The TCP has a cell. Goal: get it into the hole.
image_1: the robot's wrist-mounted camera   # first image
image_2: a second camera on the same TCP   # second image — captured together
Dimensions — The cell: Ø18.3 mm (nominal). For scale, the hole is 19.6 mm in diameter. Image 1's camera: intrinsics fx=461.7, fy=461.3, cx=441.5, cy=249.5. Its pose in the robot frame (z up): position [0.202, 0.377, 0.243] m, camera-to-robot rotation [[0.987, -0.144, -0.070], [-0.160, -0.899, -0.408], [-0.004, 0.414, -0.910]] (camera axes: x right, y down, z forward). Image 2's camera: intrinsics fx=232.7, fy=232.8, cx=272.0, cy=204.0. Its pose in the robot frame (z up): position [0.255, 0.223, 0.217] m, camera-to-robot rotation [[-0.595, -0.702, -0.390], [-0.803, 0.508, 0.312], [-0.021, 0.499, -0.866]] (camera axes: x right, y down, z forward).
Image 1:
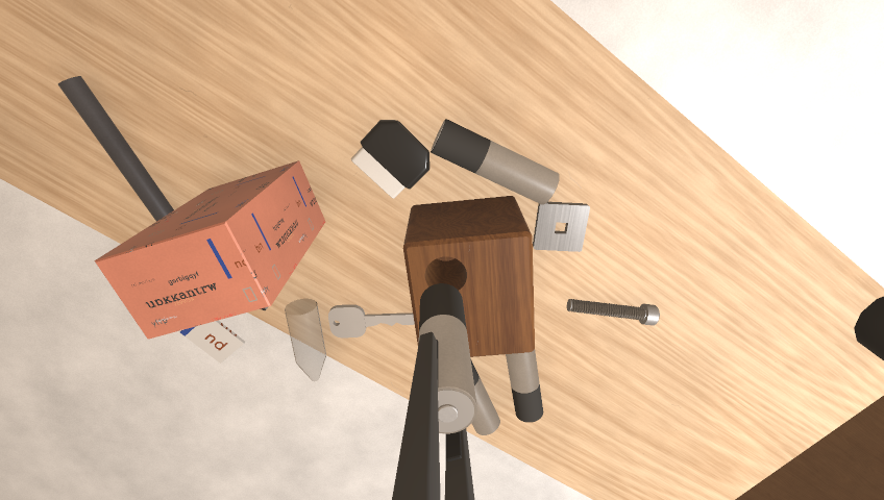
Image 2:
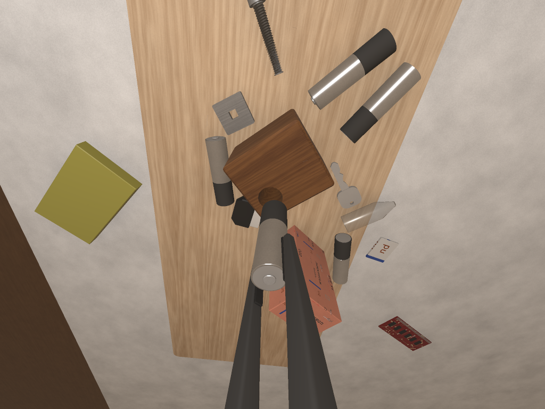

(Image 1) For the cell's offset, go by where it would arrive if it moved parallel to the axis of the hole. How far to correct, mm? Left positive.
-2 mm

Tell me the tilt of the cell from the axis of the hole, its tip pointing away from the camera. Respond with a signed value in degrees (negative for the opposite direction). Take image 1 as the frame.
+1

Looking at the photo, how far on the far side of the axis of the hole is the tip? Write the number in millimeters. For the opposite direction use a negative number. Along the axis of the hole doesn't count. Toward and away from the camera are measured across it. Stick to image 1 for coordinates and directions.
+3

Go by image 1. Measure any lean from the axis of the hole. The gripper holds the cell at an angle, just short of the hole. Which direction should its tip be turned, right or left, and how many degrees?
Right, 2 degrees

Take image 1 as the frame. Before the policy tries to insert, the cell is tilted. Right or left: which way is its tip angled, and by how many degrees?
Left, 2 degrees

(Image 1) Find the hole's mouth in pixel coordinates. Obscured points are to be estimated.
(446, 275)

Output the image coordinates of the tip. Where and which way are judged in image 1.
(441, 301)

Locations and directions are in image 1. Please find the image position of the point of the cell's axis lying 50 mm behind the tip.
(445, 378)

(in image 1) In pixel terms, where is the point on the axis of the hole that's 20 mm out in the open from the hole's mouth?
(446, 297)

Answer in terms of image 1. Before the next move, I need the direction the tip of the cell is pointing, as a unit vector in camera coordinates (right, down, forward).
[-0.03, -0.40, 0.91]

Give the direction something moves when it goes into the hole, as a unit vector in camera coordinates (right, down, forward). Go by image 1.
[0.00, -0.41, 0.91]

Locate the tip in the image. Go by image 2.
(274, 210)

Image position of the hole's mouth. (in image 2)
(270, 198)

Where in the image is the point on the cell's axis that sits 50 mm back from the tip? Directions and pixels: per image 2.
(271, 257)

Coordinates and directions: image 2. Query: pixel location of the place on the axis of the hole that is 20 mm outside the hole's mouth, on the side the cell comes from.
(269, 211)

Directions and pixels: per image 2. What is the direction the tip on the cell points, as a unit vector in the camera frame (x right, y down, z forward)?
[0.05, -0.48, 0.88]

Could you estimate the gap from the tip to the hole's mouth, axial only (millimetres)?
19 mm

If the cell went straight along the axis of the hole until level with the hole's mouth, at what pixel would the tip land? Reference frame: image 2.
(274, 198)

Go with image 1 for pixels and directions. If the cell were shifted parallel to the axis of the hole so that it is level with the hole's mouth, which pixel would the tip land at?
(441, 281)
